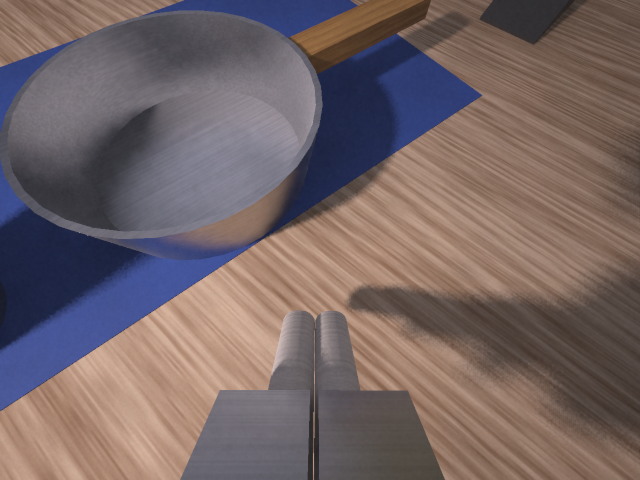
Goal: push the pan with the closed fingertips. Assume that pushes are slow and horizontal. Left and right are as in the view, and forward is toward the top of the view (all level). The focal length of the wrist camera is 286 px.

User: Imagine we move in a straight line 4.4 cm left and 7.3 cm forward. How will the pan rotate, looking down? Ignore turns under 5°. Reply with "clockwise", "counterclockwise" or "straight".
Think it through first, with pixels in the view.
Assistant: The push goes from (315, 320) to (234, 181).
In the view, it goes mostly up.
The center of mass is at (204, 139). Projected to the push's height, it's at (197, 125).
The push's line passes through the center of mass.
Pushing up, through the center of mass, slides it with almost no turn.
Answer: straight
